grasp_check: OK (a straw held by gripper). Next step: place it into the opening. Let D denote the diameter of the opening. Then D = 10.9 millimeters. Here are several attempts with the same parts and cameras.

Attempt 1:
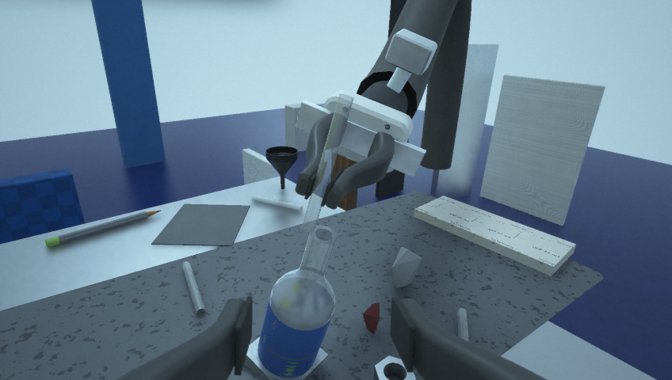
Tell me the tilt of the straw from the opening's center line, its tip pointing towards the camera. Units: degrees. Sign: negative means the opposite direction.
15
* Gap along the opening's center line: 1.2 mm

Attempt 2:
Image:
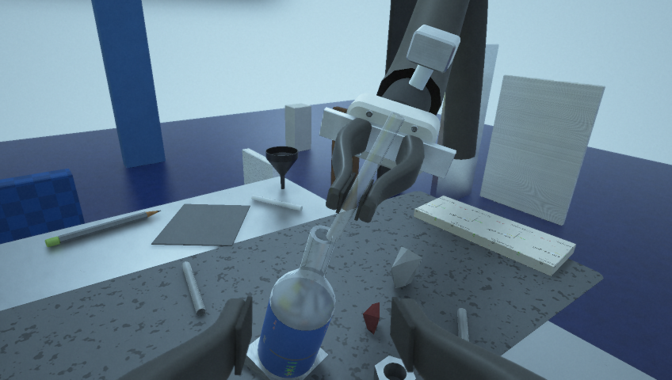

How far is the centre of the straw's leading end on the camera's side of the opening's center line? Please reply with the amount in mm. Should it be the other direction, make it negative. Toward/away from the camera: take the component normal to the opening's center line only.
3.9

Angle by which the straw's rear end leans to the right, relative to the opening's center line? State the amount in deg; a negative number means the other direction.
9

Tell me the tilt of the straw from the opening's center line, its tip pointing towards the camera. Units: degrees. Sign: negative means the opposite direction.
9
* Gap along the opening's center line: 2.2 mm

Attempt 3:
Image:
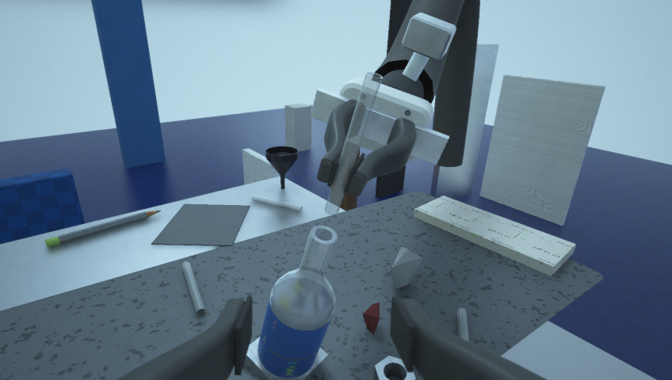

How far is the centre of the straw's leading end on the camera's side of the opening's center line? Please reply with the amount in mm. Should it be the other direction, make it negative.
0.0

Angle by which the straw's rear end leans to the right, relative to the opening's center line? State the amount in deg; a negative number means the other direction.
0

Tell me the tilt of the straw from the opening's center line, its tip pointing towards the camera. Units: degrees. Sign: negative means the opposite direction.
0
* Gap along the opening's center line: 17.8 mm

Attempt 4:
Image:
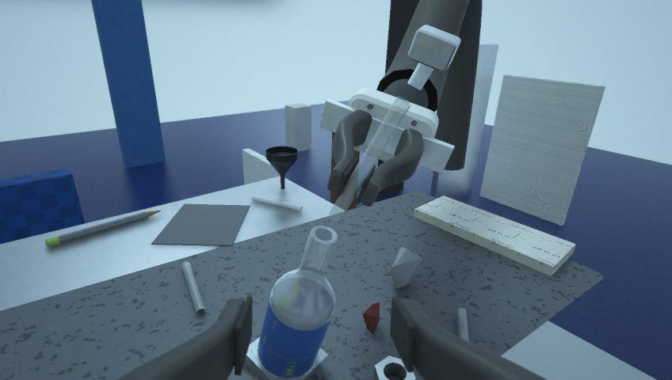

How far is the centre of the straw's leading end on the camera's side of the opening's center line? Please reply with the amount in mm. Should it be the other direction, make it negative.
-6.1

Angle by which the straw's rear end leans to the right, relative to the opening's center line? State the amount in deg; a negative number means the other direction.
10

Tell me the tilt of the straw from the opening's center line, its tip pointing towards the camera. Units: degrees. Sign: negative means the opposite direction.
-2
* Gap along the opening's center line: 10.7 mm

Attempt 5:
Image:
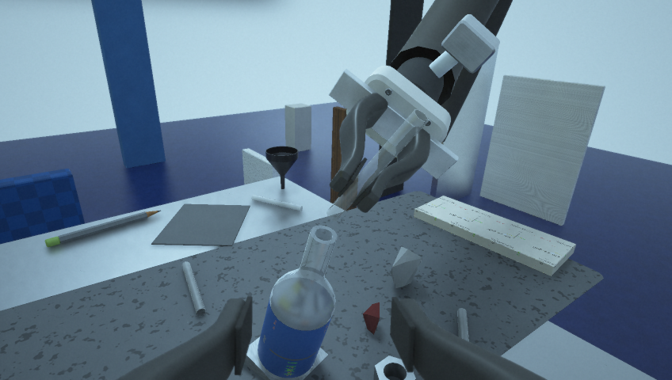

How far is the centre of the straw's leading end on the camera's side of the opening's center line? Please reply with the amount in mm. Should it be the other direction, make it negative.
-1.0

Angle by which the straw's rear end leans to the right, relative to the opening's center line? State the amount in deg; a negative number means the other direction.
17

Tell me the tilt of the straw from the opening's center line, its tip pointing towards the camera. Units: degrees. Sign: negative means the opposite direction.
-10
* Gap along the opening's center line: 14.9 mm

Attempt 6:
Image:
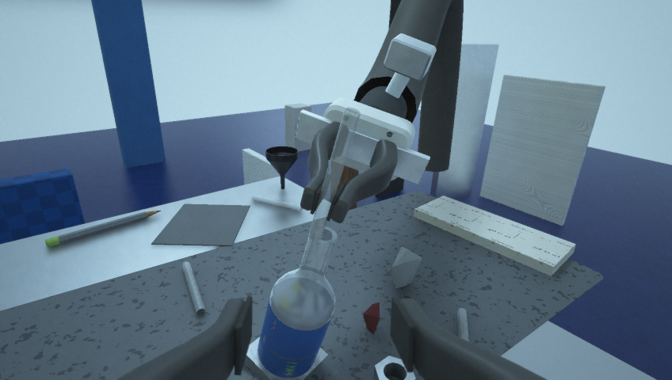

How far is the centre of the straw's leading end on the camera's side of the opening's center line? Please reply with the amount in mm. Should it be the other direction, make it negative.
4.5

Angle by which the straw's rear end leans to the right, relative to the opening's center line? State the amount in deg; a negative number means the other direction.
0

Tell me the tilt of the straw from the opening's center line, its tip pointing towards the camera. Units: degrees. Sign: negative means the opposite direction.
0
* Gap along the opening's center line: 0.1 mm

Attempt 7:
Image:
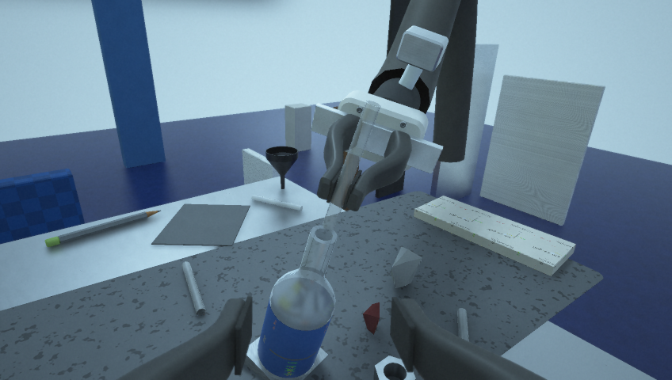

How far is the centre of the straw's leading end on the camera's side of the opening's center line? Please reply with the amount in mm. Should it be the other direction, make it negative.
-7.1

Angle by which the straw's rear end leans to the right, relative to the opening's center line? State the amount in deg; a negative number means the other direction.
2

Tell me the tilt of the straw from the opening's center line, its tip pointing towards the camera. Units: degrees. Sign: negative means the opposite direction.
2
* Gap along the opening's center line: 1.8 mm

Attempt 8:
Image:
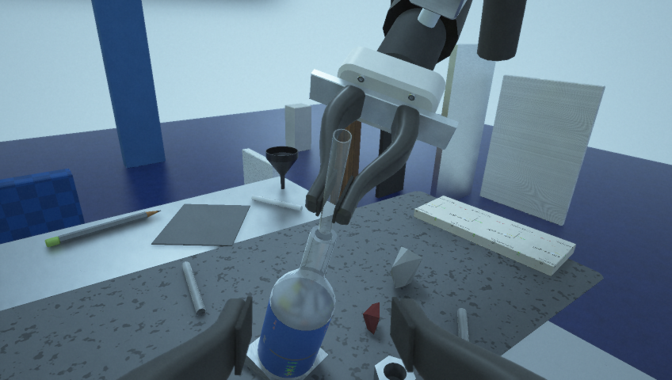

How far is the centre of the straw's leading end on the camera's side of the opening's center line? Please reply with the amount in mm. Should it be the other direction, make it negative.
-0.1

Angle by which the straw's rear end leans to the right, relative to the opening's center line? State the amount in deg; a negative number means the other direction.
-3

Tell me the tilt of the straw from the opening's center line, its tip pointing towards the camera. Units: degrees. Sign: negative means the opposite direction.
-23
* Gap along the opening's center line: 4.4 mm
